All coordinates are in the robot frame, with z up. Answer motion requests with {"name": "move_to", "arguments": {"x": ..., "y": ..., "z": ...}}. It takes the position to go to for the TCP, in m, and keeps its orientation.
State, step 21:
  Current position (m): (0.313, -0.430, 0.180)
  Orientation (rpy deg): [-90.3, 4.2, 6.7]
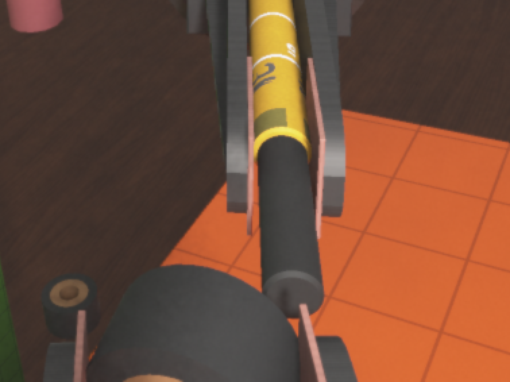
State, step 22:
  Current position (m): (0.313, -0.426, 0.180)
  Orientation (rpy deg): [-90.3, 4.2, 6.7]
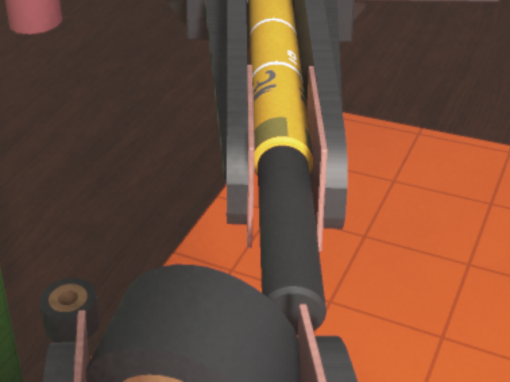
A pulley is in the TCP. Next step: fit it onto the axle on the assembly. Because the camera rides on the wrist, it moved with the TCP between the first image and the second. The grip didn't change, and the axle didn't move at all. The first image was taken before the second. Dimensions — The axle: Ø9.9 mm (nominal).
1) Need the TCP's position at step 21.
(0.313, -0.430, 0.180)

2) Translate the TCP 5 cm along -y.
{"name": "move_to", "arguments": {"x": 0.313, "y": -0.476, "z": 0.180}}
